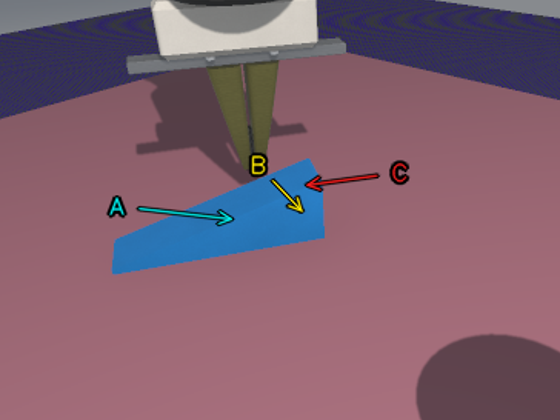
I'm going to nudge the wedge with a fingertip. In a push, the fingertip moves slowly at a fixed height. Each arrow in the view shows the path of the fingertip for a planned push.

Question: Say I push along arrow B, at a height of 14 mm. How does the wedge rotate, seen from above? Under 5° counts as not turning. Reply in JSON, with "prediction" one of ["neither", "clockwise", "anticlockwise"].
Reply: {"prediction": "clockwise"}
